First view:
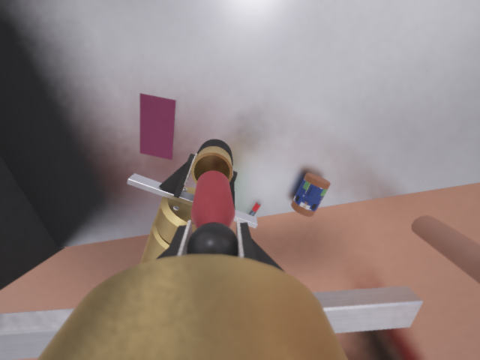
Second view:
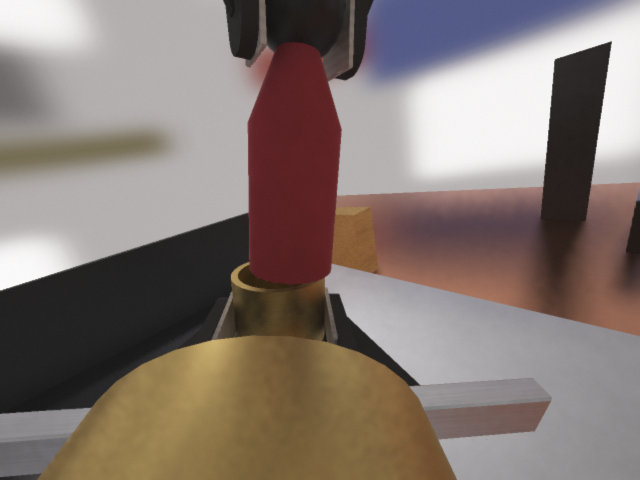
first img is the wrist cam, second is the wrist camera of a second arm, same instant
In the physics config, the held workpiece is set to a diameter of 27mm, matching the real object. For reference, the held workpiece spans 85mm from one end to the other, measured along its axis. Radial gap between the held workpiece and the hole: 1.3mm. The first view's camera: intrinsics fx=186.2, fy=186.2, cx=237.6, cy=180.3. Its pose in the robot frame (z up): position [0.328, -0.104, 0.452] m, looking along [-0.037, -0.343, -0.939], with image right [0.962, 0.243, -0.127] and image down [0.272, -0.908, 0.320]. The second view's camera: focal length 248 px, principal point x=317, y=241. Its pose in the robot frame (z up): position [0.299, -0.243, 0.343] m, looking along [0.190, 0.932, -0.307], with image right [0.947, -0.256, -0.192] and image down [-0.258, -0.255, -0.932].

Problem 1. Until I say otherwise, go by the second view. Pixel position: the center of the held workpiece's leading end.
x=291, y=268
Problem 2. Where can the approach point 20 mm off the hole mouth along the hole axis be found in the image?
x=276, y=218
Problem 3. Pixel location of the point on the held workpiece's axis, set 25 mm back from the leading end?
x=293, y=192
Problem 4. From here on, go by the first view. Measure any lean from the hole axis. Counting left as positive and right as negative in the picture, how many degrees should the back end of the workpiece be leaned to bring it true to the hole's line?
3°
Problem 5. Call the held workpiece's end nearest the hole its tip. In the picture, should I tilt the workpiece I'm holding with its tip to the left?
No
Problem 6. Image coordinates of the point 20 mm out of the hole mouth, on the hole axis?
x=210, y=181
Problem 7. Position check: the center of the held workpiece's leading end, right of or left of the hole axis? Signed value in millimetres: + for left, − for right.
-2.7
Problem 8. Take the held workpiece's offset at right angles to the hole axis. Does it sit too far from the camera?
Yes.
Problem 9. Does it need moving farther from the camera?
No.
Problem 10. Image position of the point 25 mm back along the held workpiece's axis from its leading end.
x=213, y=200
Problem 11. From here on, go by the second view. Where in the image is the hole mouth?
x=279, y=271
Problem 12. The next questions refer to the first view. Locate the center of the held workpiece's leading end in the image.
x=213, y=185
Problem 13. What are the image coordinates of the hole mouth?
x=212, y=172
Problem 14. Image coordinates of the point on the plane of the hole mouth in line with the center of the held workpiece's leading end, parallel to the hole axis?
x=213, y=183
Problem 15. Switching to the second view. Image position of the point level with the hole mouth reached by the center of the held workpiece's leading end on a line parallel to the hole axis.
x=291, y=280
